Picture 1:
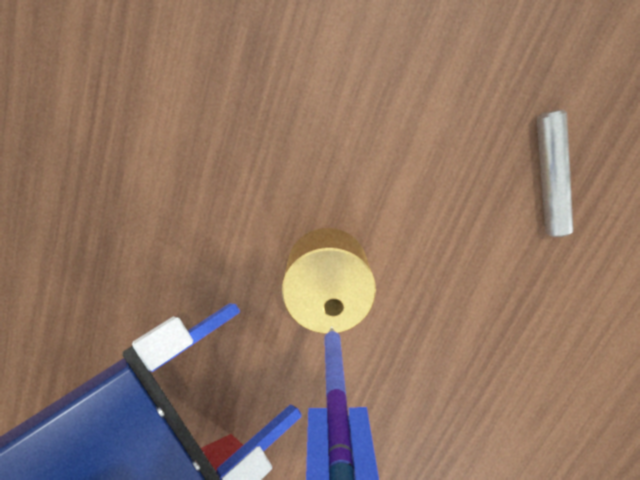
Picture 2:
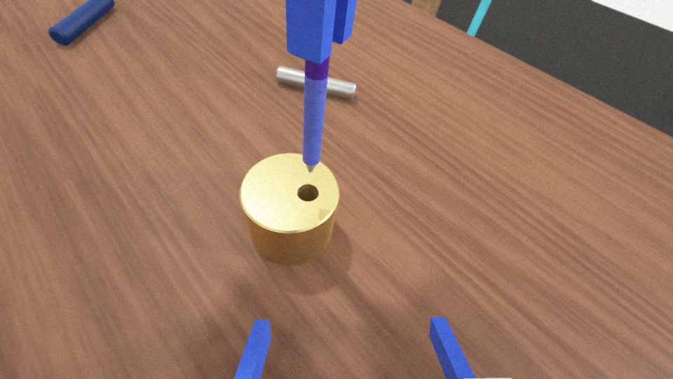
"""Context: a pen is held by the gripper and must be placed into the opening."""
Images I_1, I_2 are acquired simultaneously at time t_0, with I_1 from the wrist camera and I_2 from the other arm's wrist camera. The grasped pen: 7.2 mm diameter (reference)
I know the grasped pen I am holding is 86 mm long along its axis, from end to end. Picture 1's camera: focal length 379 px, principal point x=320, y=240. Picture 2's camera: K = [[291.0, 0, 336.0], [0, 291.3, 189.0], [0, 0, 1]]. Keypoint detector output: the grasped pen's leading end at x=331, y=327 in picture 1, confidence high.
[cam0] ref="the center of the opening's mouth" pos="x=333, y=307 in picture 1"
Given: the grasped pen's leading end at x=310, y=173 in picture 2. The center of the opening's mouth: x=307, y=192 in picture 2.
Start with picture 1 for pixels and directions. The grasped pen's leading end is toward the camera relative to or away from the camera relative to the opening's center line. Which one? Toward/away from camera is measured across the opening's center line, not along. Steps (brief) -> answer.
Picture 1: leading end at x=331, y=327, opening at x=333, y=307
Picture 2: leading end at x=310, y=173, opening at x=307, y=192
Let g be the gap along the axis, d the offset away from picture 1's camera, and s the offset to the right in picture 1
s ≈ -1.7 mm
In picture 1 it looks 9.0 mm out along the axis: 0.47 g + 0.89 d + 0.01 s = 9.0
In picture 2 it looks 8.0 mm out along the axis: 0.59 g - 0.33 d + 0.74 s = 8.0
Solving: g = 16.5 mm, d = 1.4 mm
Answer: Away
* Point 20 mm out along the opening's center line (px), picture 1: x=335, y=328
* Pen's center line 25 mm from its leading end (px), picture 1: x=333, y=358
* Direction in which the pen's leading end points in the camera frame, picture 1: [0.00, -0.30, 0.95]
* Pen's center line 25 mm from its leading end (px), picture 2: x=312, y=130
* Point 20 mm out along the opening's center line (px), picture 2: x=309, y=165
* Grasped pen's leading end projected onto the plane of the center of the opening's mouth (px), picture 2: x=309, y=195
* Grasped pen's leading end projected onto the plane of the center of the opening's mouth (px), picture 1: x=330, y=310
